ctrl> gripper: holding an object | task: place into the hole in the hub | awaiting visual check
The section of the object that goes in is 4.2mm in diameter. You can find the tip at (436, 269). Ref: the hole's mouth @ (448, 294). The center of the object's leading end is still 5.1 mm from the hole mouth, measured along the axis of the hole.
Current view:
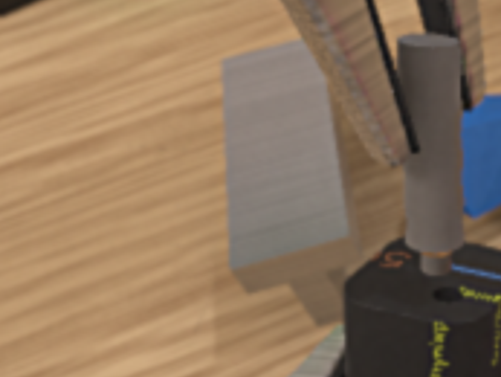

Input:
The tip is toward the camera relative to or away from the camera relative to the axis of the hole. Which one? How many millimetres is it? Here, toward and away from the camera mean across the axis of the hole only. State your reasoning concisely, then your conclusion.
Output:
Tip at (436, 269), hole at (448, 294)
Gap along the axis ≈ 5.1 mm
Pushed straight in, it lands at (435, 300)
Its miss has a component of 5.8 px toward the camera
Scale that way ≈ 3.22 px/mm
Offset = 5.8 / 3.22 = 1.8 mm
Answer: 1.8 mm toward

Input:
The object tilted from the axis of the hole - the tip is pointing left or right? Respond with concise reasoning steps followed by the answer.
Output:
Tip at (436, 269)
30 mm back along its center line: (429, 62)
If it were straight, that would be at (441, 64)
The difference has a component of 12.7 px left
At about 7.96 px/mm, that's 12.7 / 7.96 = 1.6 mm
Its tail end leans asin(1.6 / 30) = 3° that way, so its tip points right
Answer: right

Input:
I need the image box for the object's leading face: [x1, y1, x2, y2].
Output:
[421, 263, 451, 276]

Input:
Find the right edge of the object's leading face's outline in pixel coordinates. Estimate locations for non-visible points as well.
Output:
(451, 269)

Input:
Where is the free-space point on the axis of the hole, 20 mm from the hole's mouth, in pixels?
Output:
(452, 170)
